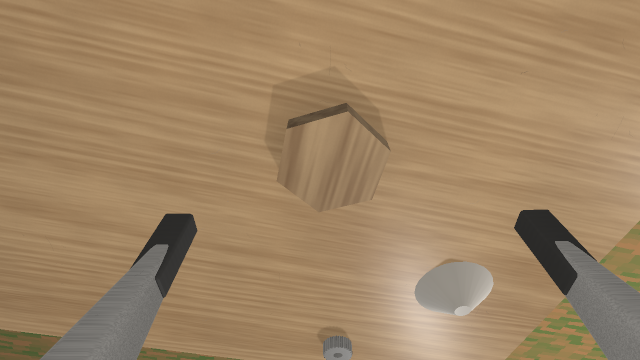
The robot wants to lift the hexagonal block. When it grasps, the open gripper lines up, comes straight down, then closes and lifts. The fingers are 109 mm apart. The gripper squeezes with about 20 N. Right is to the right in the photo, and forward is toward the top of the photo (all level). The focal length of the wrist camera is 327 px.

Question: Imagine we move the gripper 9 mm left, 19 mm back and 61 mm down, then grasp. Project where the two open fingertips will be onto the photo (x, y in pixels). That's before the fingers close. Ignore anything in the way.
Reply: (224, 176) and (430, 173)

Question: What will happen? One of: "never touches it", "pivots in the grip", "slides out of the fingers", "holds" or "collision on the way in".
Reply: never touches it

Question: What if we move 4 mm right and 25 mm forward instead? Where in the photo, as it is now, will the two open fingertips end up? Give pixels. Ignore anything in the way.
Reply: (192, 159) and (556, 154)

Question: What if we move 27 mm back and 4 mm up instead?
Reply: (207, 284) and (497, 281)

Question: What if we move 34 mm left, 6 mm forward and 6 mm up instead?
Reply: (80, 219) and (423, 215)

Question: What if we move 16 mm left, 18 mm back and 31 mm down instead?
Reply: (191, 210) and (433, 207)

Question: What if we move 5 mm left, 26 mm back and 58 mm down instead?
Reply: (230, 190) and (435, 187)

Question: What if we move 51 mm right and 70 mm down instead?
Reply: (336, 136) and (547, 133)
